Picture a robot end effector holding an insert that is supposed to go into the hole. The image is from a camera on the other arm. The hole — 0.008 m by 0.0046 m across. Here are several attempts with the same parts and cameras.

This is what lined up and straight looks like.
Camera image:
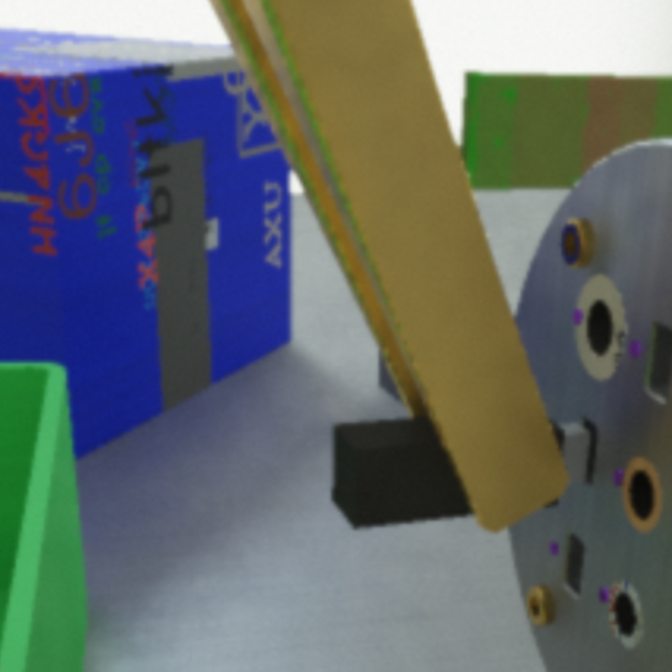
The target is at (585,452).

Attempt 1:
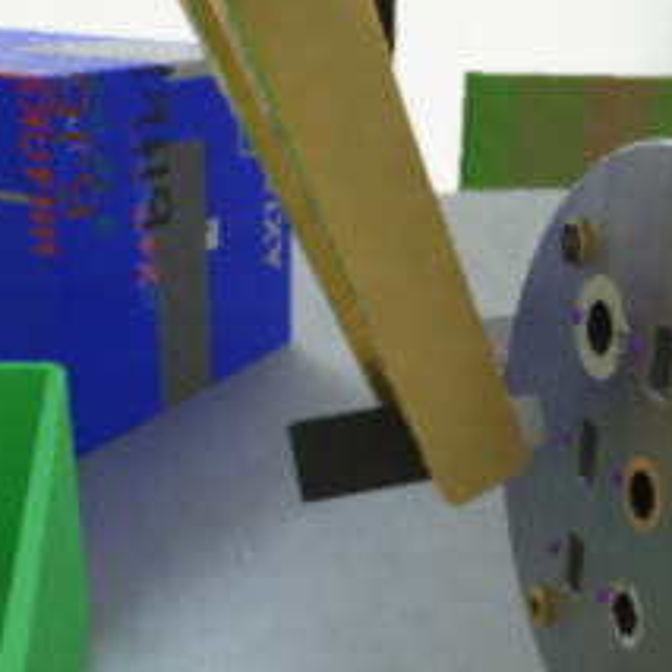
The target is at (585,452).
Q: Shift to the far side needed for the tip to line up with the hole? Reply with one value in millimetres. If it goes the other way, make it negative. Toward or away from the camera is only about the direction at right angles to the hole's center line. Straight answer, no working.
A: -5
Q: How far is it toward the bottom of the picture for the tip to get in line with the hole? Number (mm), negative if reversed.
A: 5
